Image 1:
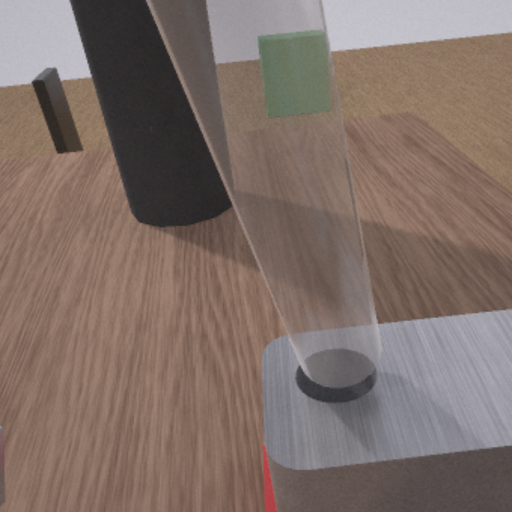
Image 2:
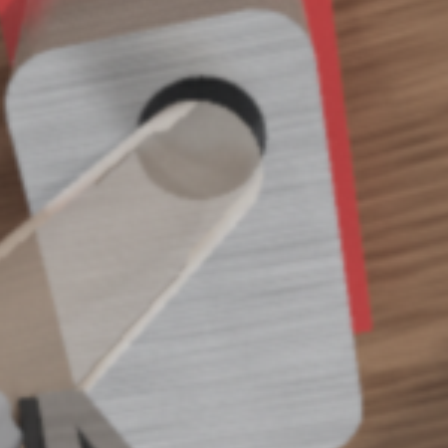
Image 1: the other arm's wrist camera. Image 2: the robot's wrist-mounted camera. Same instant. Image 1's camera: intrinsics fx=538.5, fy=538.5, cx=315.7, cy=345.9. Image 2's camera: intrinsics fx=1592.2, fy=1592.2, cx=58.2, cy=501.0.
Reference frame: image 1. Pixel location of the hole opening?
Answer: (336, 374)
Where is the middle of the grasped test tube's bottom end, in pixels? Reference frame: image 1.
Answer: (340, 353)
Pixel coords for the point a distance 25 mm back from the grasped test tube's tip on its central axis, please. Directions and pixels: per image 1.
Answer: (321, 289)
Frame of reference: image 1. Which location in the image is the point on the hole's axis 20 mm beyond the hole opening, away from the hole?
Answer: (332, 308)
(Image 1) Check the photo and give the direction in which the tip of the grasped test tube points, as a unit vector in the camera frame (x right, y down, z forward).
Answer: [0.19, 0.54, 0.82]
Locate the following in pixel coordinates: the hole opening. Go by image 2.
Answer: (200, 139)
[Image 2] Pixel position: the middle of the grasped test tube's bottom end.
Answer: (200, 164)
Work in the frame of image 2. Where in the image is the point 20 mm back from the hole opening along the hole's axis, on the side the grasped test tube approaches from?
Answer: (203, 192)
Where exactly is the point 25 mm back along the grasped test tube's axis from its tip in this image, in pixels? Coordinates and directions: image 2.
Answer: (147, 215)
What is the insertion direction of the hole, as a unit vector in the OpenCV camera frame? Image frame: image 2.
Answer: [0.05, -0.58, 0.81]
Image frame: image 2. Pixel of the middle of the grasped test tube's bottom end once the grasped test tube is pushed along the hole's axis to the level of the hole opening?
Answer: (200, 147)
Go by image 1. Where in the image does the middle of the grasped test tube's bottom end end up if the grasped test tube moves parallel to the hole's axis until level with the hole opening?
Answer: (341, 374)
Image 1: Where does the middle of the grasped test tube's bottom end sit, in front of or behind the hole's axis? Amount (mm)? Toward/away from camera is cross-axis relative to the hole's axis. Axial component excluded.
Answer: 0 mm
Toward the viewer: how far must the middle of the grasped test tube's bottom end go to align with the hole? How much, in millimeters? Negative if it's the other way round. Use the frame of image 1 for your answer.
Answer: 0
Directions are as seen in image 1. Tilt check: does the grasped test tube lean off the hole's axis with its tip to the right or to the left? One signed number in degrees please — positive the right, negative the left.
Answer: 8
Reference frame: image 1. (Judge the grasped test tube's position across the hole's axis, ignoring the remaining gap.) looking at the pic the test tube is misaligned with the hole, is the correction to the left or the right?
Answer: to the left
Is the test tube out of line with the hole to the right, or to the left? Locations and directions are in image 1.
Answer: right
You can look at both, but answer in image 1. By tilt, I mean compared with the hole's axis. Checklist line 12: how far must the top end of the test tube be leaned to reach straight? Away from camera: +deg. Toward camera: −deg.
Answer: 18°
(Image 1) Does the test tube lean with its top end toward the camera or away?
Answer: toward
